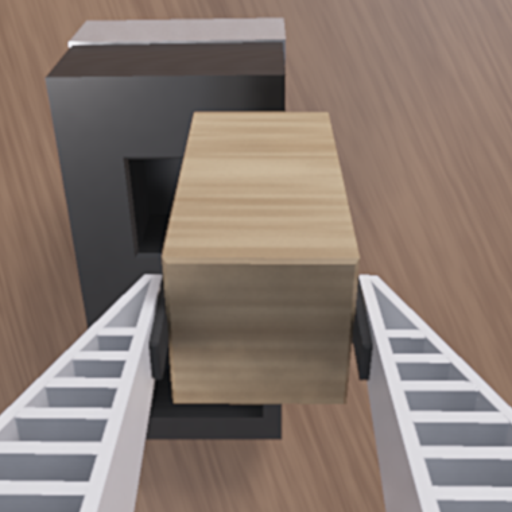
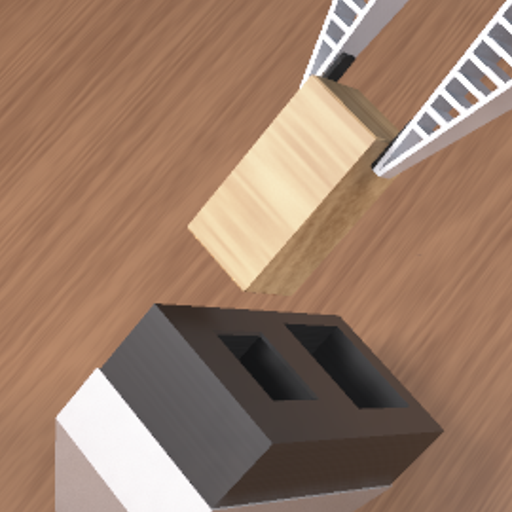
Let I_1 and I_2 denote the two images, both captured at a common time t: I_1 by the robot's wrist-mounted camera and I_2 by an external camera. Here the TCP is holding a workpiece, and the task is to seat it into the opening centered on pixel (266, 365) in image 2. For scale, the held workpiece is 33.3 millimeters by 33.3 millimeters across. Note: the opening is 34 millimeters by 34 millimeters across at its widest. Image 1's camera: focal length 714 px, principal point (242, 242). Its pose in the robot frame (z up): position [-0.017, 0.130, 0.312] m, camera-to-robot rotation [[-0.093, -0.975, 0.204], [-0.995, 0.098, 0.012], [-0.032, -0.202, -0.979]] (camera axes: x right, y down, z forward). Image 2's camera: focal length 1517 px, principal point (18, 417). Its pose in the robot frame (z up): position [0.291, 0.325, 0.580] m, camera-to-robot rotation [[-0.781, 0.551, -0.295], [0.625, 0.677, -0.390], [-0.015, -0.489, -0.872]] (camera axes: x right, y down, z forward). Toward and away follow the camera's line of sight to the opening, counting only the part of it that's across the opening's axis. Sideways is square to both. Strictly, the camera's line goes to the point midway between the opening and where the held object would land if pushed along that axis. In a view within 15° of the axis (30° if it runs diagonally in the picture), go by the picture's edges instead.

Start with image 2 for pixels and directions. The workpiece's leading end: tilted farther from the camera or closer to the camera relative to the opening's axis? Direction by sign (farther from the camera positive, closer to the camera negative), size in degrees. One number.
0
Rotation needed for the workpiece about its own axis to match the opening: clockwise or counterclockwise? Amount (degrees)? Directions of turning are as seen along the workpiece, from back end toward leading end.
Counterclockwise, 1°
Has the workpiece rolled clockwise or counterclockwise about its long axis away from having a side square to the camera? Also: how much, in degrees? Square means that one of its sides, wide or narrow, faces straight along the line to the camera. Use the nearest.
Clockwise, 26°
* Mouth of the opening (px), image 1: (186, 209)
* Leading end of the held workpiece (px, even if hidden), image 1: (260, 171)
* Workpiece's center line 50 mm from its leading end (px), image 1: (260, 278)
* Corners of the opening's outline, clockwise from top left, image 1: (127, 160), (238, 159), (241, 254), (137, 255)
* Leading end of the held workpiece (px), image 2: (238, 263)
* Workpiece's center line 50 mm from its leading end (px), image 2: (330, 155)
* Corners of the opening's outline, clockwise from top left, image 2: (215, 332), (261, 334), (316, 397), (272, 398)
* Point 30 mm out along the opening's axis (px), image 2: (319, 307)
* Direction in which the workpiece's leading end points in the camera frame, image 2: [-0.56, 0.69, 0.46]
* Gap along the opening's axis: 27.7 mm
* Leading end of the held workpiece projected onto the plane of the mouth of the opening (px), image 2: (191, 318)
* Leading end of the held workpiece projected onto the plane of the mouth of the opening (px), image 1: (261, 131)
